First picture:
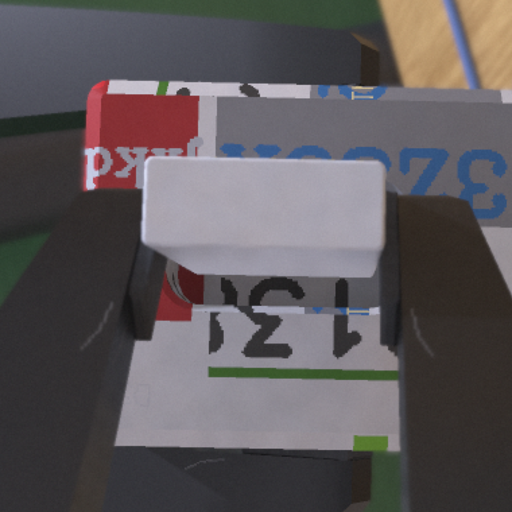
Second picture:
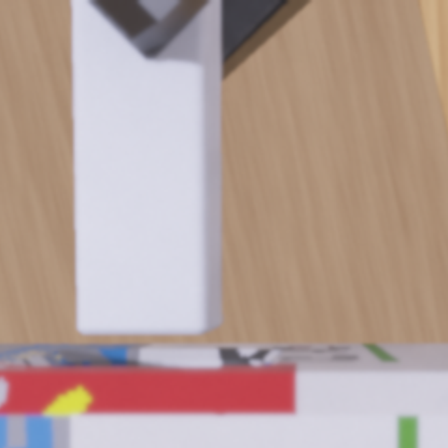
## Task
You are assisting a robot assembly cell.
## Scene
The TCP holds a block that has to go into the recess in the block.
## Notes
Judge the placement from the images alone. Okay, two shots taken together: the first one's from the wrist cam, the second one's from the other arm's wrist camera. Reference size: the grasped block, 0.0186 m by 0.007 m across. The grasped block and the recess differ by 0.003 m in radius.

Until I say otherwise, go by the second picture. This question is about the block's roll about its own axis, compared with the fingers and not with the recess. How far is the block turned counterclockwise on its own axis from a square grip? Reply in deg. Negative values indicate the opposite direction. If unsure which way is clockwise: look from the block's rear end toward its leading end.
0.0
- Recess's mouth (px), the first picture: (284, 243)
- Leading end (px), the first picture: (284, 242)
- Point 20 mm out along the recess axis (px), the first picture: (273, 221)
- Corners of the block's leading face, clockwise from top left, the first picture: (194, 206), (375, 210), (374, 278), (191, 274)
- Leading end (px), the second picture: (156, 329)
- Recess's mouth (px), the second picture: (156, 356)
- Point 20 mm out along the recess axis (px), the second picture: (153, 6)
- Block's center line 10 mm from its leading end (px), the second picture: (154, 156)
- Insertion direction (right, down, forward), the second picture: [0.00, 0.99, 0.13]
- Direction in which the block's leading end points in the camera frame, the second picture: [0.00, 0.99, 0.13]
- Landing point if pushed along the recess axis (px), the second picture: (156, 356)
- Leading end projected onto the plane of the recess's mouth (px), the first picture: (284, 243)
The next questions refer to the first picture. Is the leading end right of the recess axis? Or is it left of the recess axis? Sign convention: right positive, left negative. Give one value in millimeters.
0.0
